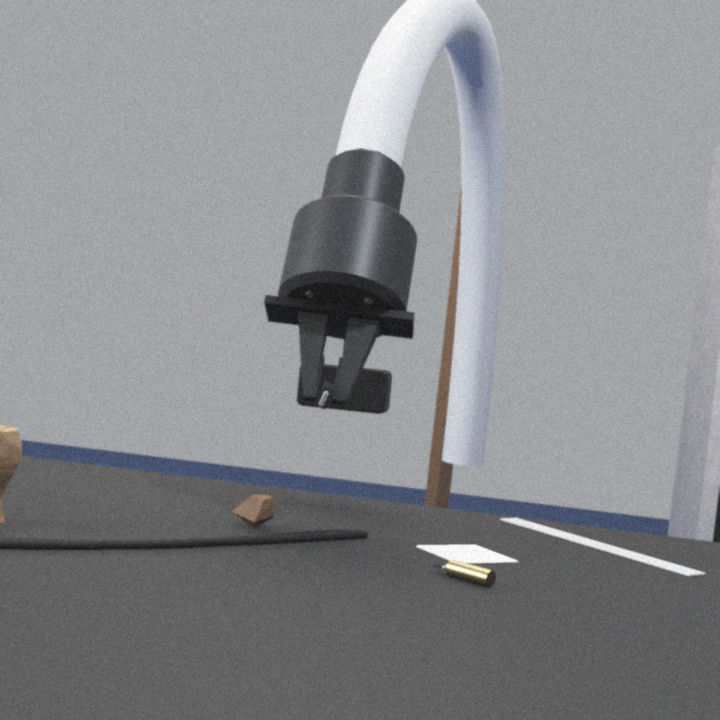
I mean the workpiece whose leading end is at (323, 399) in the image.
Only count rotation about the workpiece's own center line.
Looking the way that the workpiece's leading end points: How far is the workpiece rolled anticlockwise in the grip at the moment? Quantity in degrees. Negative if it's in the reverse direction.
+18.4
